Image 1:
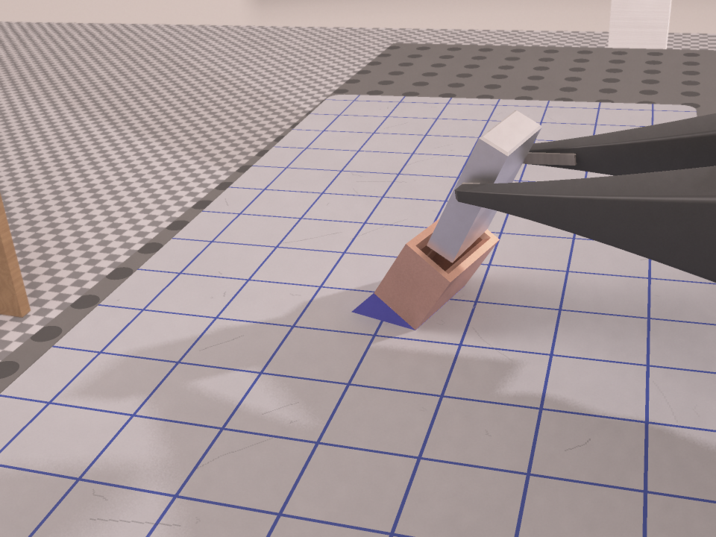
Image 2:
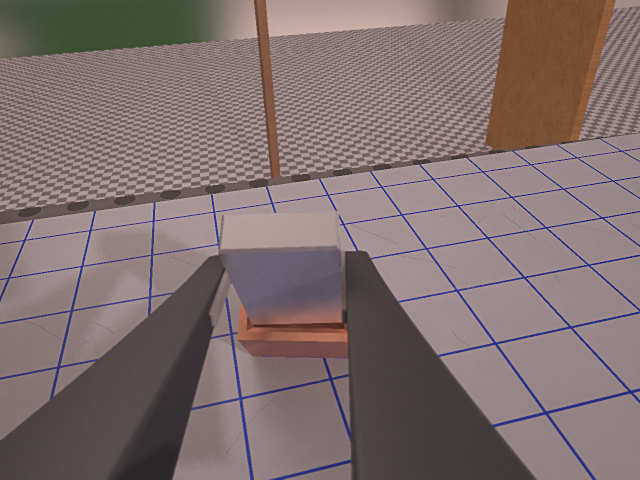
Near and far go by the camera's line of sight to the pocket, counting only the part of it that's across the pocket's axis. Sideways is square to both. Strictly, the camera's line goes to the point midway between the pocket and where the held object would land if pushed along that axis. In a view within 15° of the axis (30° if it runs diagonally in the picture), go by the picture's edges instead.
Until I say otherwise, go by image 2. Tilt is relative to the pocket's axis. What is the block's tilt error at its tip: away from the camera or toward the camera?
The tip is off by 6.3° toward the camera.

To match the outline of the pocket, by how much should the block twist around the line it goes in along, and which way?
Clockwise, 2.4°.

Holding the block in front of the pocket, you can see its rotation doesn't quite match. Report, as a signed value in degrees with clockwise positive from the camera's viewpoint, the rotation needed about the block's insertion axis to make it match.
+2.4 degrees

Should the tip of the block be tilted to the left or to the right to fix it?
The tip should be tilted to the right.
